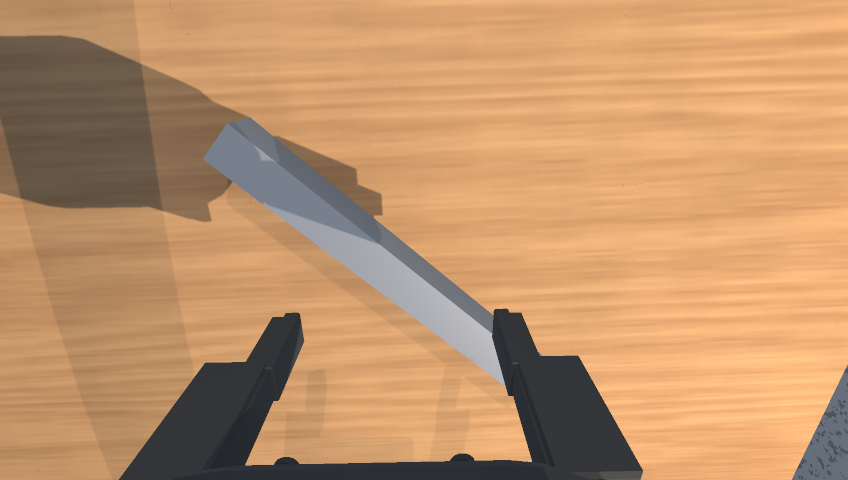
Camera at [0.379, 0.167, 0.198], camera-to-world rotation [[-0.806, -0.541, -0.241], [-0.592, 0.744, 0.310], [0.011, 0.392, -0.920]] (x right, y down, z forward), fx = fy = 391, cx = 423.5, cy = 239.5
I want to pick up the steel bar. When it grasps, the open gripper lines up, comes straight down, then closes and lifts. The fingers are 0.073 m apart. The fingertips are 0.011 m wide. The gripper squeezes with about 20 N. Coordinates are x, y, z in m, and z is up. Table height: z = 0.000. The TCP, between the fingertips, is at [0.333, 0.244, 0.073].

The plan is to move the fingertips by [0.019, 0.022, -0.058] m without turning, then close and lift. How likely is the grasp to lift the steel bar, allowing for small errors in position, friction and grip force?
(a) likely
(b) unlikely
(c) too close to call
b

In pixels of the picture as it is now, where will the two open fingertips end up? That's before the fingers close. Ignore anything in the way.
[279, 271] and [418, 268]

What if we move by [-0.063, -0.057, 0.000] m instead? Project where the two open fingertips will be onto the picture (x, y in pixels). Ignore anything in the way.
[524, 306] and [717, 302]

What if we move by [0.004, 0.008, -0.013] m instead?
[292, 316] and [467, 313]
